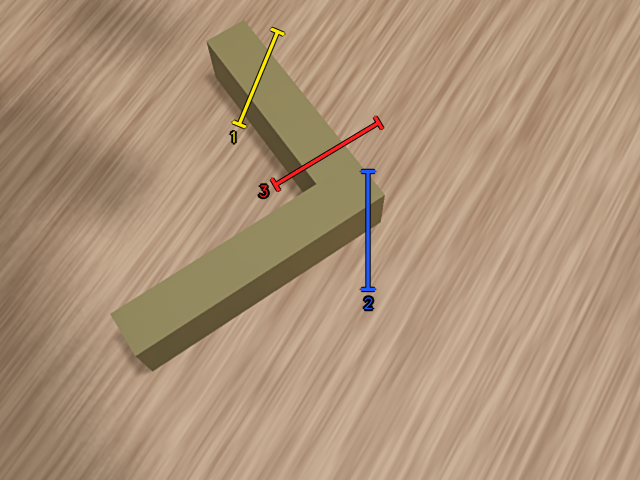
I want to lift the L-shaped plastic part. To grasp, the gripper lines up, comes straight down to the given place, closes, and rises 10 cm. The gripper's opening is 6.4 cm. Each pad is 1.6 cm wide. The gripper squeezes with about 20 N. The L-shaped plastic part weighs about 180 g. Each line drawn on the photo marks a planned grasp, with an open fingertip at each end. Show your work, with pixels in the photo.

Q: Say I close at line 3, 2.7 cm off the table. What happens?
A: Open fingertips: [275, 184] and [378, 122]
Way in: clear.
The fingers overlap it by 0.7 cm from their tips.
Width at the pads: 2.4 cm
Once gripped, the pads press on it head-on.
Weight: about 180 g
Center of mass: [266, 197], 3.4 cm horizontally from the middle of where it's gripped
The pads can hold that.
Answer: It's held firmly, and lifts cleanly.
